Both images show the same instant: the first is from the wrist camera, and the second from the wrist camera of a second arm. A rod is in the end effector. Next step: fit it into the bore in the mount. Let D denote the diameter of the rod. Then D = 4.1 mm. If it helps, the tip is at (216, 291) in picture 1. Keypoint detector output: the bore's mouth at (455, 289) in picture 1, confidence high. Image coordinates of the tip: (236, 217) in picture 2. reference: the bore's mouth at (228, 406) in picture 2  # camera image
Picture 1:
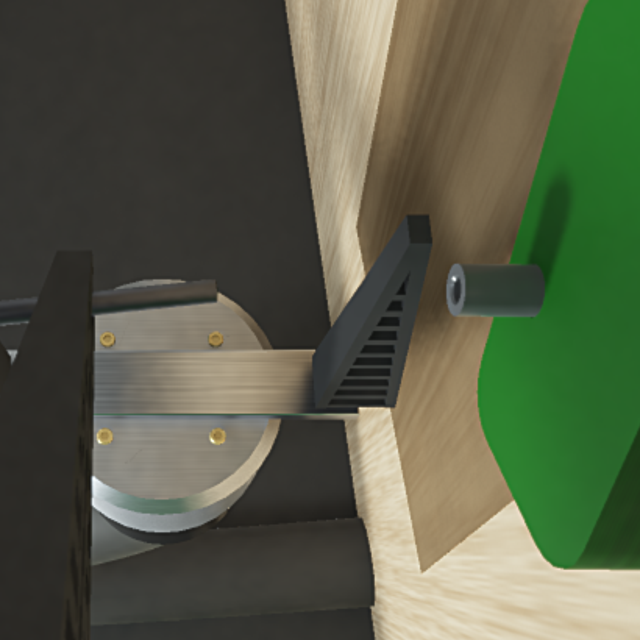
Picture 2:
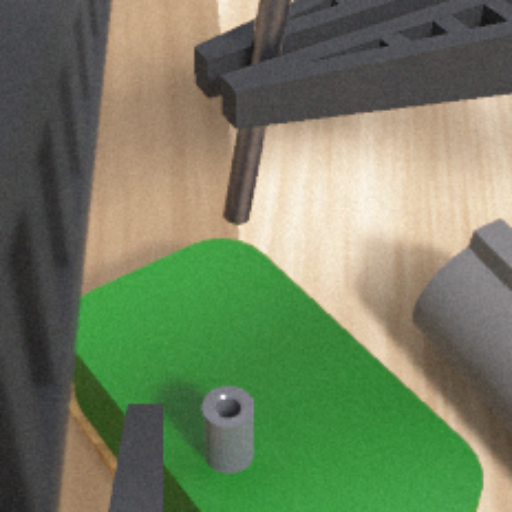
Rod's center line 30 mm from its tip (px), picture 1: (38, 309)
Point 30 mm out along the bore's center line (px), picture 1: (282, 287)
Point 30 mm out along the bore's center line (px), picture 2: (225, 282)
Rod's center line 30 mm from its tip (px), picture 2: (268, 35)
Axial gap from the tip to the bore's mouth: 41.6 mm
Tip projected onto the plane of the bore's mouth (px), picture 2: (237, 397)
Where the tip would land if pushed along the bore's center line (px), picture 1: (460, 294)
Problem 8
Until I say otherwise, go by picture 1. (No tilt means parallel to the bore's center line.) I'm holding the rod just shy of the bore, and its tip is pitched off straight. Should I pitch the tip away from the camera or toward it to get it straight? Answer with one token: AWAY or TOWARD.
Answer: TOWARD
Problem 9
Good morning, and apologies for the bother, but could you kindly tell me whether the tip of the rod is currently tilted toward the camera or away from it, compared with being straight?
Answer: Away
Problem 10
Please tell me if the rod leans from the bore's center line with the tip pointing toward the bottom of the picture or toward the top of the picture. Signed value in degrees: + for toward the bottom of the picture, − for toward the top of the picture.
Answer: -7
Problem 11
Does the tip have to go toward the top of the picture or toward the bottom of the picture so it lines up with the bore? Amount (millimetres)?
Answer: Up, 0.7 mm
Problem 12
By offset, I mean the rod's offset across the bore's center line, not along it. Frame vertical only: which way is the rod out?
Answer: Toward the bottom
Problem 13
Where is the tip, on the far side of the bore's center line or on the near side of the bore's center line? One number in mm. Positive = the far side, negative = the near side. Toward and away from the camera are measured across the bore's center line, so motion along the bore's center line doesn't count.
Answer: -2.5
